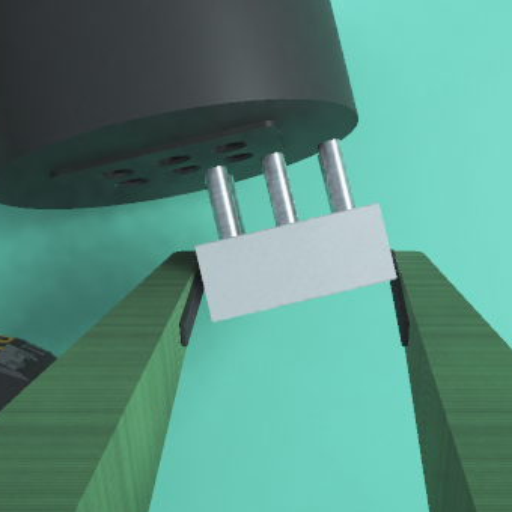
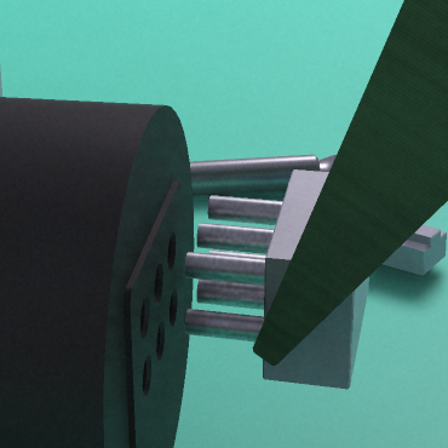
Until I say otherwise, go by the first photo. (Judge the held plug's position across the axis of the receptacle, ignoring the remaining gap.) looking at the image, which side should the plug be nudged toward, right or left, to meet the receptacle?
left
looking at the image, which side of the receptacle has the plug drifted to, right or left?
right
